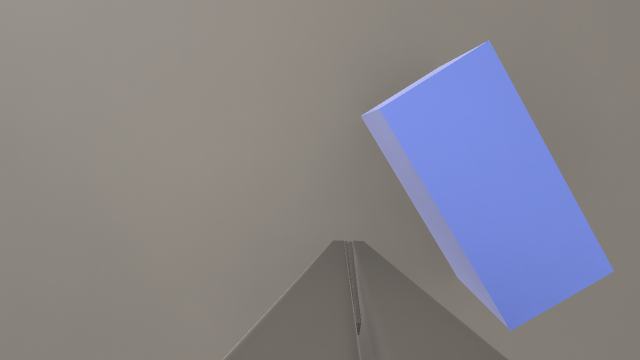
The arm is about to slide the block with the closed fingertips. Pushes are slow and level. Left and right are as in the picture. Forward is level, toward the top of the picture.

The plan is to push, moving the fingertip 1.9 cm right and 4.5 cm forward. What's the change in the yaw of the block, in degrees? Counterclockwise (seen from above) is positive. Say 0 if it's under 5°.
-23
